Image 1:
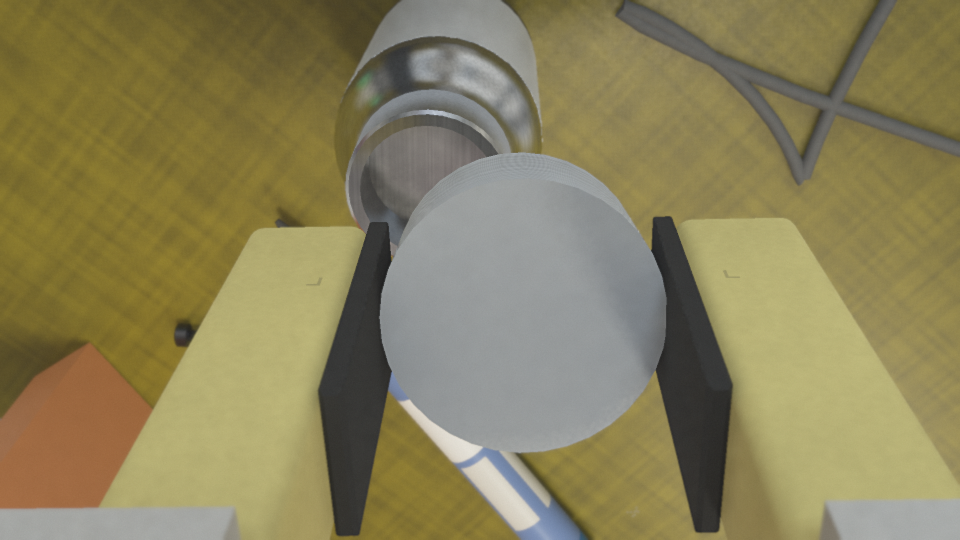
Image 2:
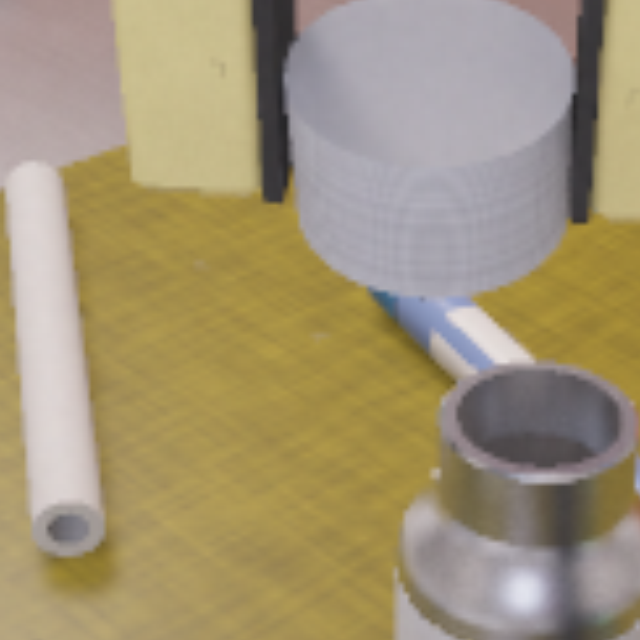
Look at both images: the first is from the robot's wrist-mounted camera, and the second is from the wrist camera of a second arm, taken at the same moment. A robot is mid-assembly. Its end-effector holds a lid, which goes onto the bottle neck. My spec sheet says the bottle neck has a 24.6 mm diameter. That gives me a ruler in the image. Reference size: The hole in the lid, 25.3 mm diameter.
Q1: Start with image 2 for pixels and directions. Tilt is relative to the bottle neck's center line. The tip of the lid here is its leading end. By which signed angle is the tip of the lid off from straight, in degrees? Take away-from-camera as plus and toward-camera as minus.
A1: +11°

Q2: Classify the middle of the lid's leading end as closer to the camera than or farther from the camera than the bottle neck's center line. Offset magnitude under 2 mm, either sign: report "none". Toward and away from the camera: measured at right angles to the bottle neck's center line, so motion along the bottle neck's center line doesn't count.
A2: none

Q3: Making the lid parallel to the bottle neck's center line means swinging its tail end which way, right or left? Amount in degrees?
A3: 1° right

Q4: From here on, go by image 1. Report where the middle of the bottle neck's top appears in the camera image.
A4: (428, 191)

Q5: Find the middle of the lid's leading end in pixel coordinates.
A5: (519, 274)

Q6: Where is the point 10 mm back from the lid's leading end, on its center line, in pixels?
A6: (521, 298)

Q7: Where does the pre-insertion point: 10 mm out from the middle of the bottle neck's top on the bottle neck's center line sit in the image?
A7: (423, 219)

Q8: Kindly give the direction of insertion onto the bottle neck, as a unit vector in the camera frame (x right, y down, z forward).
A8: [0.02, -0.44, 0.90]

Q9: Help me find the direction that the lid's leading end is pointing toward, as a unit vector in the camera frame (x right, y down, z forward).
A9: [0.01, -0.26, 0.97]

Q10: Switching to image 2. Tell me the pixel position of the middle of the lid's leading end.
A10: (434, 206)

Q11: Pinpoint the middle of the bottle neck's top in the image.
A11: (540, 416)

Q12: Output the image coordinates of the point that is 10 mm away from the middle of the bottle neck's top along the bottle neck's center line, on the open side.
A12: (544, 348)

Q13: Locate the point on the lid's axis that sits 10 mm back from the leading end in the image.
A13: (432, 135)

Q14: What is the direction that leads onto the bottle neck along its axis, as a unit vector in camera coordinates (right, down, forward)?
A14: [-0.09, 0.76, 0.65]

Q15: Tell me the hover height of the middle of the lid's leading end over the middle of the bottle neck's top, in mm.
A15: 28

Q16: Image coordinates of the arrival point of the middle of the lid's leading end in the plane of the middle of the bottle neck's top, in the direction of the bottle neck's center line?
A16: (431, 411)

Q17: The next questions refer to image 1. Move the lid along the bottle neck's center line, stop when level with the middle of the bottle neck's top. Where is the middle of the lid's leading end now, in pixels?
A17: (517, 188)

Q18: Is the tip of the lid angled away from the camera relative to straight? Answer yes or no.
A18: yes

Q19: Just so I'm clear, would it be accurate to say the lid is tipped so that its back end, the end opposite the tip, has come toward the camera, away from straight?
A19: Yes

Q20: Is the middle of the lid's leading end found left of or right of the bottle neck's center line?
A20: right

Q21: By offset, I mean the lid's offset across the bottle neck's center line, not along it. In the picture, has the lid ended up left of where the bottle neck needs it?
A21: No
